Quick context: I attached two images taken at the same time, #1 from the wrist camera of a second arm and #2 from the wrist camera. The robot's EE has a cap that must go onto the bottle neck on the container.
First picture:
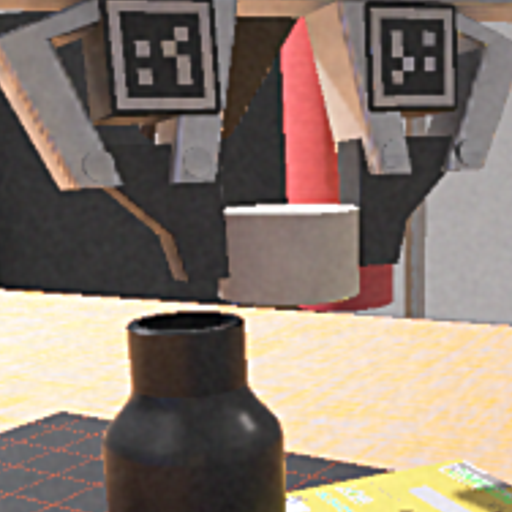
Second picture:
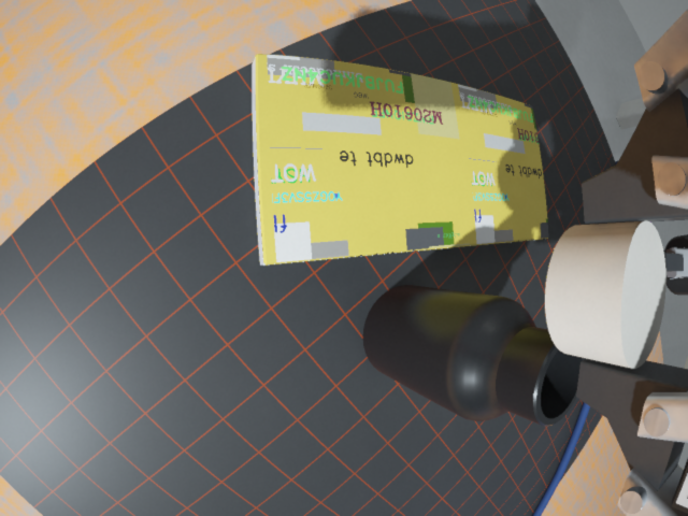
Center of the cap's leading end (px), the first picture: (289, 294)
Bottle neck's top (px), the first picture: (185, 320)
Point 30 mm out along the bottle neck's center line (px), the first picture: (172, 132)
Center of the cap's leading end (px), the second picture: (578, 289)
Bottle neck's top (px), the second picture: (563, 381)
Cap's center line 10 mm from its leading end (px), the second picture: (624, 293)
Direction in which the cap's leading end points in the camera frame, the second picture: [-0.38, -0.01, 0.92]
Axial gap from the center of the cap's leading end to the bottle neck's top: 2.5 mm
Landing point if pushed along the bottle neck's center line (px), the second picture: (568, 289)
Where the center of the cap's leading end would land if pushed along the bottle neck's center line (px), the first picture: (290, 309)

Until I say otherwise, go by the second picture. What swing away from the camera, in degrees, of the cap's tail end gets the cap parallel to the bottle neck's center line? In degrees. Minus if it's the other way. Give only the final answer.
1

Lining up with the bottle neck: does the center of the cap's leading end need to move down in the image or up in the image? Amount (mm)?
Down, 18.0 mm

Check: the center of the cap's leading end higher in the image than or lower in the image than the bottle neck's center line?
Higher

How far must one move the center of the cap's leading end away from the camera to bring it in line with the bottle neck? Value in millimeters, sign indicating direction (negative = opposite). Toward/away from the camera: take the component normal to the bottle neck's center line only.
5.9

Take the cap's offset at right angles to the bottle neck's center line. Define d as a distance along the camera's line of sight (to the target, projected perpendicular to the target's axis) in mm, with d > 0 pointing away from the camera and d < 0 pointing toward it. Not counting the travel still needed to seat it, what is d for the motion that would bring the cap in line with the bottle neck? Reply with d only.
5.9
